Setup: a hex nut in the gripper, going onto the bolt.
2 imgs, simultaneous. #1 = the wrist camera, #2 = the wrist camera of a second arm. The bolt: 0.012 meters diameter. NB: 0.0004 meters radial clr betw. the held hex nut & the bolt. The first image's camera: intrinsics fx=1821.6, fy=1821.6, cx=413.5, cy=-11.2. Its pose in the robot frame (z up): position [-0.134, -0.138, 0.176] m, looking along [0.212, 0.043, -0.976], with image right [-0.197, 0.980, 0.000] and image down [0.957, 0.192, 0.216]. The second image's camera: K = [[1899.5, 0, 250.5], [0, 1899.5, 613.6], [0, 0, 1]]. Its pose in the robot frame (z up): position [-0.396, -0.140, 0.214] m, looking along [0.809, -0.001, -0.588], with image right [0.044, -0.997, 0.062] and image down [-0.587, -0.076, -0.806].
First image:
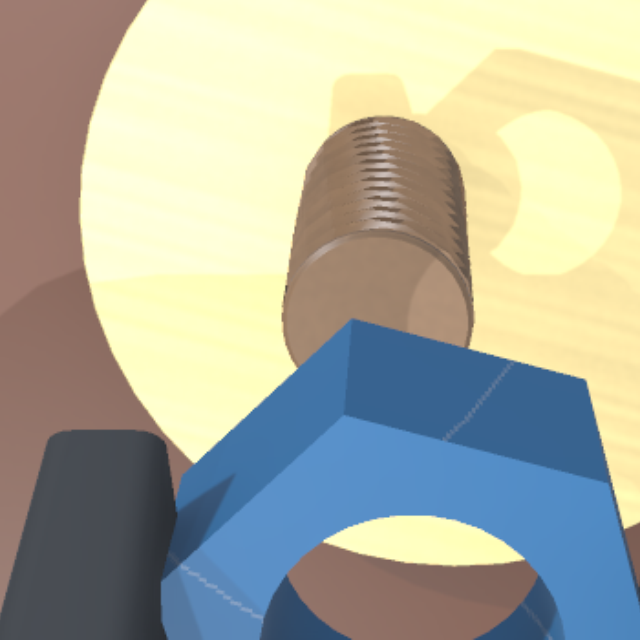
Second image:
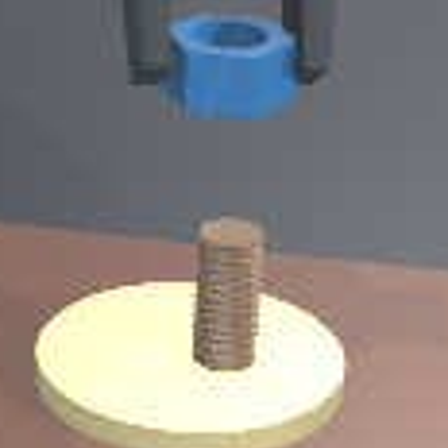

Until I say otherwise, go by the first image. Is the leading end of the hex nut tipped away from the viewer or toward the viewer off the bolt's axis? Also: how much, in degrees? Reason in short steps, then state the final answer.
If it were straight, the hex nut would be seen about 29° from end-on
It's seen about 29° from end-on
Its back end leans 29 - 29 = 0°
Answer: 0°
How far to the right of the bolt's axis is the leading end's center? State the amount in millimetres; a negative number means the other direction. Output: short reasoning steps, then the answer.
Leading end at [412, 530], bolt at [377, 323]
Gap along the axis ≈ 24.4 mm
Pushed straight on, it lands at [413, 324]
Its miss has a component of 35.6 px to the right
Scale that way ≈ 16.68 px/mm
Offset = 35.6 / 16.68 = 2.1 mm
Answer: 2.1
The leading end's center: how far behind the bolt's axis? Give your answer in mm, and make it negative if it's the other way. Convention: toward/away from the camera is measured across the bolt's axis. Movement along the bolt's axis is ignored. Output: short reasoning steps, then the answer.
The first image: leading end at [412, 530], bolt at [377, 323]
The second image: leading end at [226, 95], bolt at [231, 231]
Let g be the gap along the axis, d the offset away from the first image's camera, and s the offset to the right in the first image
s ≈ 2.1 mm
In the first image it looks 9.5 mm out along the axis: 0.39 g + 0.92 d - 0.02 s = 9.5
In the second image it looks 22.0 mm out along the axis: 0.91 g + 0.41 d - 0.06 s = 22.0
Solving: g = 24.3 mm, d = 0.1 mm
Answer: 0.1
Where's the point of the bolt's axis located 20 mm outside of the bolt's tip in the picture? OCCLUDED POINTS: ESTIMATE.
[369, 484]
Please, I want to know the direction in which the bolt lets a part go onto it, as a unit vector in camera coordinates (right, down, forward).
[0.00, -0.22, 0.98]
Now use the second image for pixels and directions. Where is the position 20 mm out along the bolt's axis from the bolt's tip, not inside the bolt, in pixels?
[237, 121]
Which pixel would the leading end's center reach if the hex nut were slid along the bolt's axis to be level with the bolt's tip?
[219, 231]
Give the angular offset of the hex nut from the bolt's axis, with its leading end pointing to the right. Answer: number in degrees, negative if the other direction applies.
0
